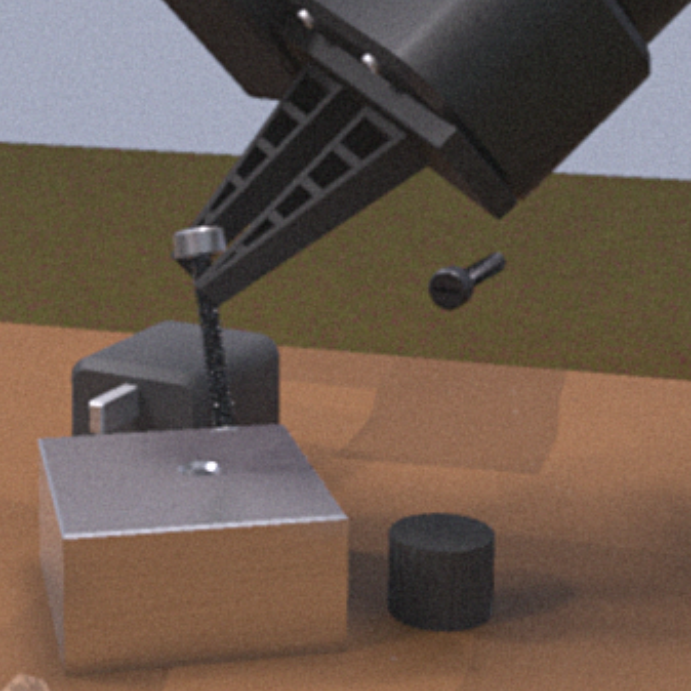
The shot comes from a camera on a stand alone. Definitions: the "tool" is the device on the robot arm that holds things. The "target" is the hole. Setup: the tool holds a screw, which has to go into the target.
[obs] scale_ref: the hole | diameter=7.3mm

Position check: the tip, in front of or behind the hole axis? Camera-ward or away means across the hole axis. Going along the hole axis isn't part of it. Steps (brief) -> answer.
Tip at x=224, y=430, hole at x=198, y=468
Gap along the axis ≈ 8.1 mm
Pushed straight in, it lands at x=224, y=465
Its miss has a component of 3.5 px away from the viewer
Scale that way ≈ 1.53 px/mm
Offset = 3.5 / 1.53 = 2.3 mm
Final answer: Behind
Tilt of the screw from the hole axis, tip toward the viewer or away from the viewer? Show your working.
If it were straight, the screw would be seen about 72° from end-on
It's seen about 89° from end-on
Its top leans 89 - 72 = 17° away from the viewer, so its tip points toward the viewer
Final answer: Toward
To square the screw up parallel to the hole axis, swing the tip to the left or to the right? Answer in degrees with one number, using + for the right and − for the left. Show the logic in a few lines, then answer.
Tip at x=224, y=430
30 mm back along its center line: x=206, y=296
If it were straight, that would be at x=224, y=299
The difference has a component of 18.1 px to the left
At about 4.52 px/mm, that's 18.1 / 4.52 = 4.0 mm
Its top leans asin(4.0 / 30) = 8° that way, so its tip points to the right
Final answer: -8
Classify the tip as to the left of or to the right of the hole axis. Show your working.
Tip at x=224, y=430, hole at x=198, y=468
Gap along the axis ≈ 8.1 mm
Pushed straight in, it lands at x=224, y=465
Its miss has a component of 25.8 px to the right
Scale that way ≈ 4.5 px/mm
Offset = 25.8 / 4.5 = 5.7 mm
Final answer: Right
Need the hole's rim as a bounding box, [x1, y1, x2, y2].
[182, 463, 215, 474]
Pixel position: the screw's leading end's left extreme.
x=211, y=432
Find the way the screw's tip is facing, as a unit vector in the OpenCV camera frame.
[0.14, 0.98, -0.13]
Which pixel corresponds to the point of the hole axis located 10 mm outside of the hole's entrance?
x=198, y=425
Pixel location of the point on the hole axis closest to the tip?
x=198, y=433
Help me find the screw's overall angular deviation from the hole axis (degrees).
20°
